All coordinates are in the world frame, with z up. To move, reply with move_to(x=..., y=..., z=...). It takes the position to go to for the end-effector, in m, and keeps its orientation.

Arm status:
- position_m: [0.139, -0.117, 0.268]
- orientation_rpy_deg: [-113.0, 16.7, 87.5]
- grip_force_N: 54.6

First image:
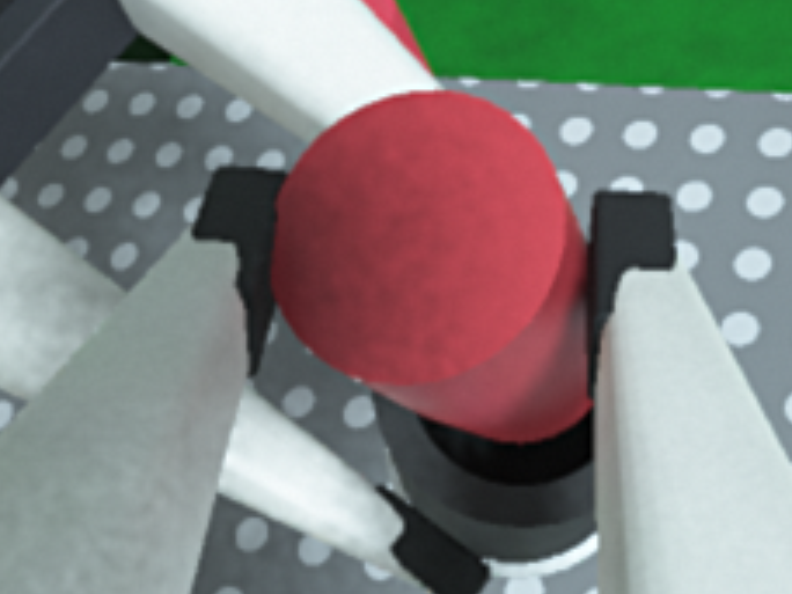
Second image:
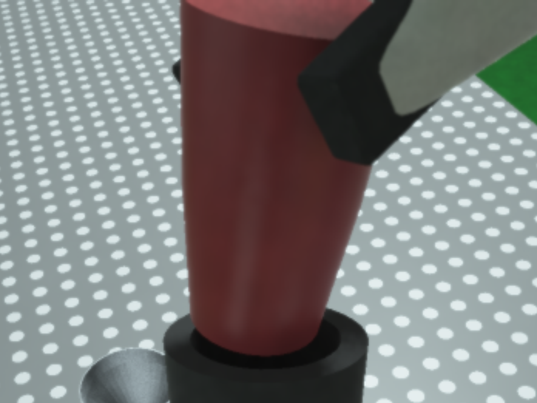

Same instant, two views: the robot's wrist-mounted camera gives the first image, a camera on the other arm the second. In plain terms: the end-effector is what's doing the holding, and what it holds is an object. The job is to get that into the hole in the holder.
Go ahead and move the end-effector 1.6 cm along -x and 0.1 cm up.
move_to(x=0.123, y=-0.117, z=0.269)
